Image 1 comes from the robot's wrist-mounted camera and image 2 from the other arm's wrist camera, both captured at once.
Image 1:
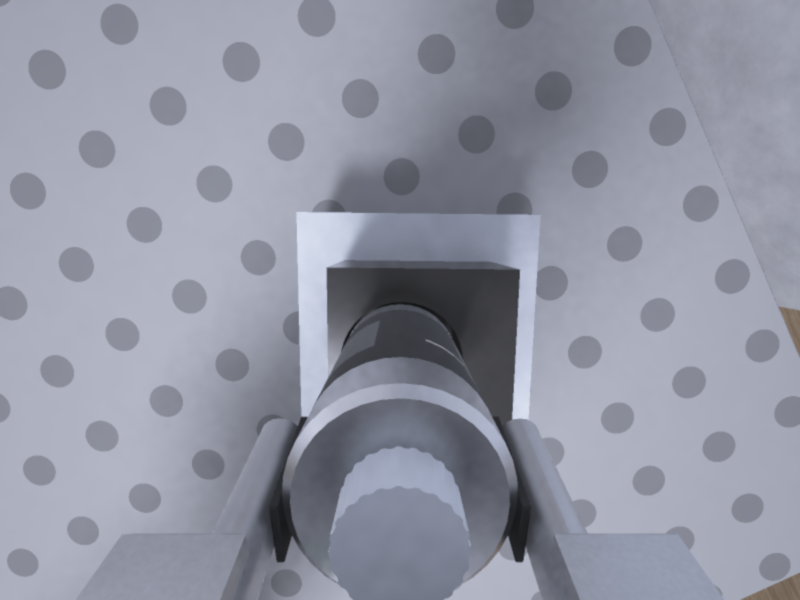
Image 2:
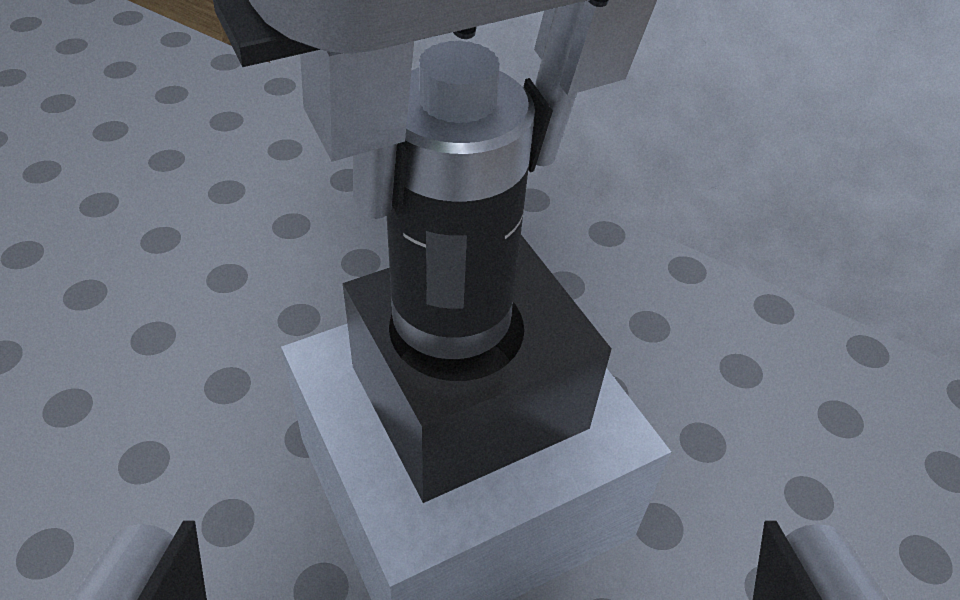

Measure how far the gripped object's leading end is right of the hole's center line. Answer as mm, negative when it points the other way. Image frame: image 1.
-0.6

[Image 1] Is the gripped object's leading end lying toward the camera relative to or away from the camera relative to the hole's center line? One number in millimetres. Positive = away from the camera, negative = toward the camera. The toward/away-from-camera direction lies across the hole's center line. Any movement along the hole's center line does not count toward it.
-3.0

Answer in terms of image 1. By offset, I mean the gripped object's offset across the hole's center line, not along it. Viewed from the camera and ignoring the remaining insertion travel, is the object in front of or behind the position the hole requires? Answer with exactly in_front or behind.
in_front
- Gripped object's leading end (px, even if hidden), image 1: (400, 357)
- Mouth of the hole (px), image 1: (401, 362)
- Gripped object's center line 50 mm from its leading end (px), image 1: (400, 408)
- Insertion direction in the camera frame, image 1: [0.00, -0.15, 0.99]
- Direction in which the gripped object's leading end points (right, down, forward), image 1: [0.00, -0.15, 0.99]
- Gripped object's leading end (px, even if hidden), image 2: (451, 315)
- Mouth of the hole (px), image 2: (456, 326)
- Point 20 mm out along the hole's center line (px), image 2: (458, 289)
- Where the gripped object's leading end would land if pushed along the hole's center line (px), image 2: (451, 321)
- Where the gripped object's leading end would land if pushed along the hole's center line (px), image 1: (400, 355)
